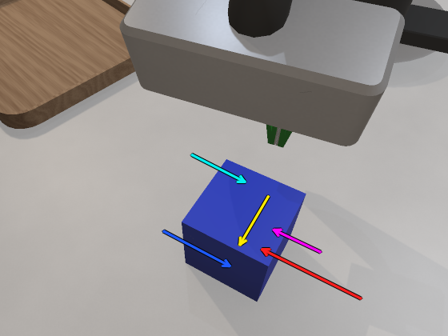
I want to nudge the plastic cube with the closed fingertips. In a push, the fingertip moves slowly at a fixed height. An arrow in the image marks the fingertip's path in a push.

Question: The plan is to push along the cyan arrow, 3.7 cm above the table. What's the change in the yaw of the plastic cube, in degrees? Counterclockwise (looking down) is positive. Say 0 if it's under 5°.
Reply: -23
